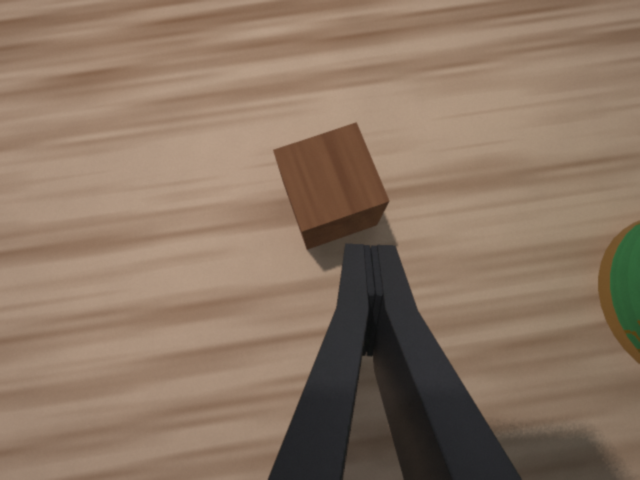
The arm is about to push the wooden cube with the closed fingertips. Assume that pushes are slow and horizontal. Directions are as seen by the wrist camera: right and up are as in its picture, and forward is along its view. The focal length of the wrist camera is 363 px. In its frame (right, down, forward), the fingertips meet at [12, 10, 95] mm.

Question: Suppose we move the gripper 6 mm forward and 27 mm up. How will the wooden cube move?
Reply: It slides, and turns counterclockwise by about 25° (seen from above).

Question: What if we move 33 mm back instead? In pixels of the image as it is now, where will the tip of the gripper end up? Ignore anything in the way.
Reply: [391, 297]

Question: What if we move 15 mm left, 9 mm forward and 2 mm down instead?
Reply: [309, 281]
